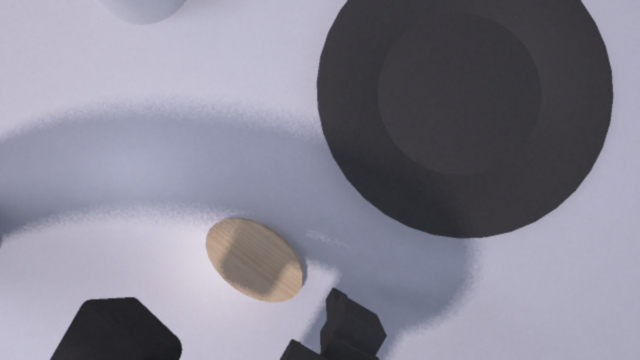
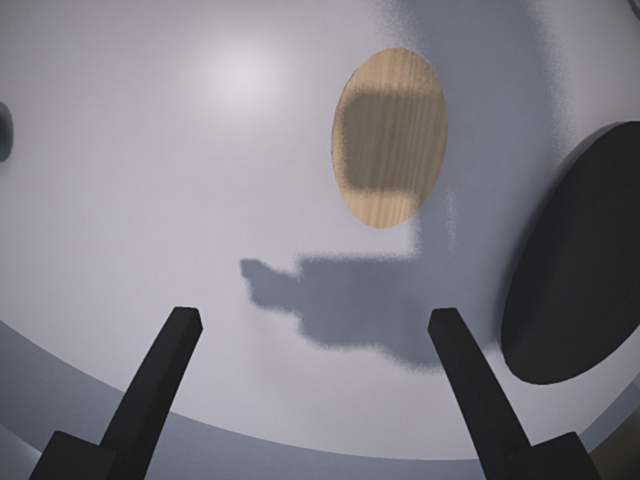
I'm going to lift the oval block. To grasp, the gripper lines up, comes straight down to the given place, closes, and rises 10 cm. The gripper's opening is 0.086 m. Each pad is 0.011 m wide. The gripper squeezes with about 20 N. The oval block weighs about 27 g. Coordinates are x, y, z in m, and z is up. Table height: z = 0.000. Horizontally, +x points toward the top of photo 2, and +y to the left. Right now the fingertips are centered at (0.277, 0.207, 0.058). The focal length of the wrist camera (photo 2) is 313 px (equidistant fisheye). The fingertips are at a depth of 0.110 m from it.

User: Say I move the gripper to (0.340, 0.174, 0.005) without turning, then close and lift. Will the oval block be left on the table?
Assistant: No.

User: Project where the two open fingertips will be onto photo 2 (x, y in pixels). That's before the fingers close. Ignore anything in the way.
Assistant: (291, 129) and (472, 139)

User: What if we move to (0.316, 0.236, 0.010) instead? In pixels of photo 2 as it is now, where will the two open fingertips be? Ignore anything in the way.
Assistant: (164, 187) and (345, 184)

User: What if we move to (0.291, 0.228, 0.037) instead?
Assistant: (165, 260) and (369, 262)
